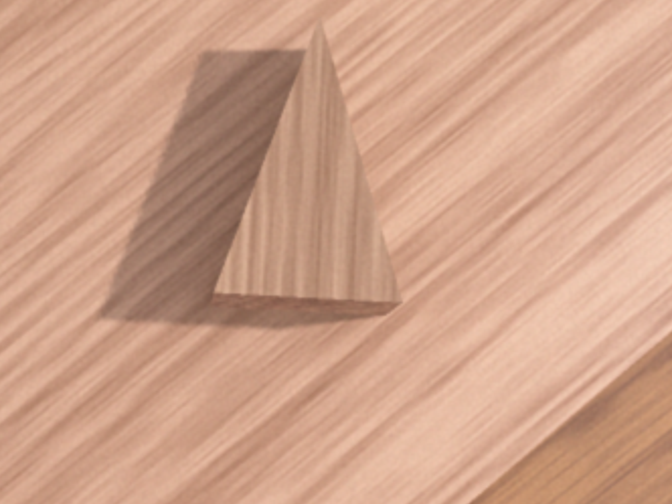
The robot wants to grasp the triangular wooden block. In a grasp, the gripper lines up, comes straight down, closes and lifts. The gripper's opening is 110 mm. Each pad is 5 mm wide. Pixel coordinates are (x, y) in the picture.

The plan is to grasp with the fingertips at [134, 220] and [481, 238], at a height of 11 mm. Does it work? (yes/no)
yes
